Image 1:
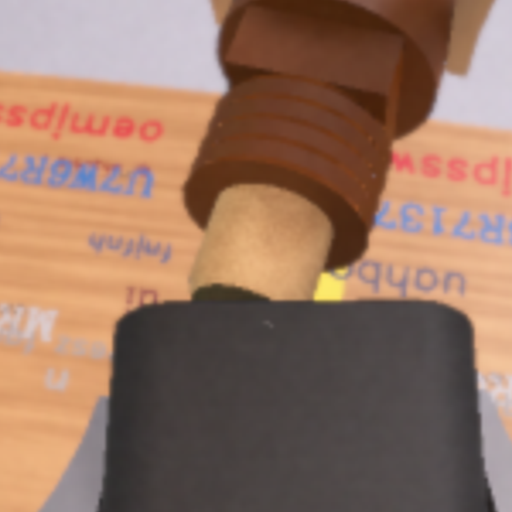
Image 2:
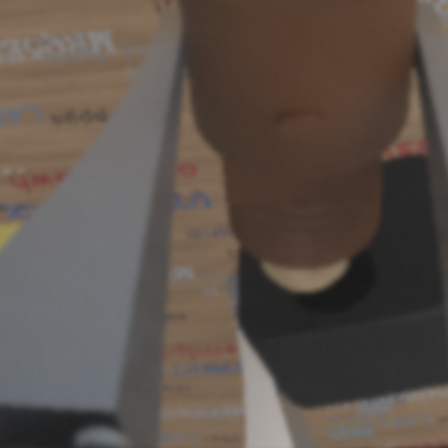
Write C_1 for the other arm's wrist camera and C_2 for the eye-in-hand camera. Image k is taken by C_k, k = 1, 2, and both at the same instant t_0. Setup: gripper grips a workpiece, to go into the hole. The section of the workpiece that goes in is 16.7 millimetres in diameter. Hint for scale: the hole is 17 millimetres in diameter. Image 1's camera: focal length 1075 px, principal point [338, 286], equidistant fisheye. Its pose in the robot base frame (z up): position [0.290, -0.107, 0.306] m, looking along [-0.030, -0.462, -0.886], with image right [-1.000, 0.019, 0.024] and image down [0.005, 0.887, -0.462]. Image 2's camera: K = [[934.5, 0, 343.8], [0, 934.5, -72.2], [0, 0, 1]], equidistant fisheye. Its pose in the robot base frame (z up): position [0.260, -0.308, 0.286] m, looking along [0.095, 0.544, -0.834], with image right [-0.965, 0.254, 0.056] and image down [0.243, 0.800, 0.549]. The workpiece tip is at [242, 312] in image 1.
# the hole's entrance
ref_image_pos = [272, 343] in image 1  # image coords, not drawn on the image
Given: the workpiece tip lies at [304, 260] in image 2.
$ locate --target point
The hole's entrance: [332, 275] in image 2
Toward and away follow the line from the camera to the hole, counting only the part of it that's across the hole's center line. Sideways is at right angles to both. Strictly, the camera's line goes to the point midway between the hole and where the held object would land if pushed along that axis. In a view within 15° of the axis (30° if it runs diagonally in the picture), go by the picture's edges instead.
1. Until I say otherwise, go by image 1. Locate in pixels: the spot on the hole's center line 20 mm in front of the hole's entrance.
[274, 210]
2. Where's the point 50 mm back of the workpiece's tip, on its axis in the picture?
[338, 35]
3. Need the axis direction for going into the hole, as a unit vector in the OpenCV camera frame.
[0.02, 0.88, -0.47]
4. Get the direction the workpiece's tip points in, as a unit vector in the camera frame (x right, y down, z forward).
[-0.25, 0.85, -0.47]
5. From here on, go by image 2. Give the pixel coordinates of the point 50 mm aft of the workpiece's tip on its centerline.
[299, 59]
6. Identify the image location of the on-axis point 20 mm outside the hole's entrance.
[302, 212]
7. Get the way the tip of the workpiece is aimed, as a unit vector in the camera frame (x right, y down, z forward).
[-0.01, 0.85, 0.53]
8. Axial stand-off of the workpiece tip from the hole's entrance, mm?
4.9 mm
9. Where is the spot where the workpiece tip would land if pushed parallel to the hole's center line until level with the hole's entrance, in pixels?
[312, 274]
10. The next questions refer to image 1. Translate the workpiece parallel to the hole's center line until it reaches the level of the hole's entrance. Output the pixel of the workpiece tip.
[242, 346]
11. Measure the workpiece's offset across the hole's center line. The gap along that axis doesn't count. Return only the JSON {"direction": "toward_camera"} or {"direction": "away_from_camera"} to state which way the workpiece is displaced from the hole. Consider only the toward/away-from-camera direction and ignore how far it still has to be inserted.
{"direction": "away_from_camera"}
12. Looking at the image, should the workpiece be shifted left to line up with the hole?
No
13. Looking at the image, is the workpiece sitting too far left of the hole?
Yes
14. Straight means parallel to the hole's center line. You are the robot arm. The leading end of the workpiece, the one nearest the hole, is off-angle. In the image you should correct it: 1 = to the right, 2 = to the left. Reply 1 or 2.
1
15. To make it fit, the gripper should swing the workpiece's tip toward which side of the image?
Right
